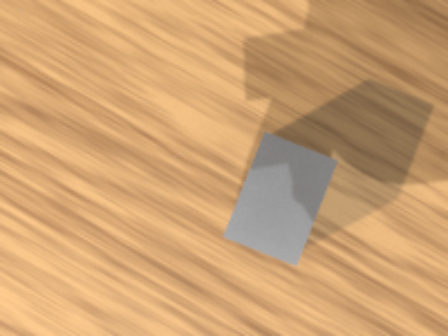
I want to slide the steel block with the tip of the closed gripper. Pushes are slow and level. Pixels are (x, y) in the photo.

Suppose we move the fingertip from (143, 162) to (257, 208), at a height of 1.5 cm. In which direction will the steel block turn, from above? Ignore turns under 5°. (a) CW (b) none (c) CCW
c

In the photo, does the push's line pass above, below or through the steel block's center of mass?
Below it

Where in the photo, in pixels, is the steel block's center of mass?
(279, 197)

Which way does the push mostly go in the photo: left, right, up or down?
right
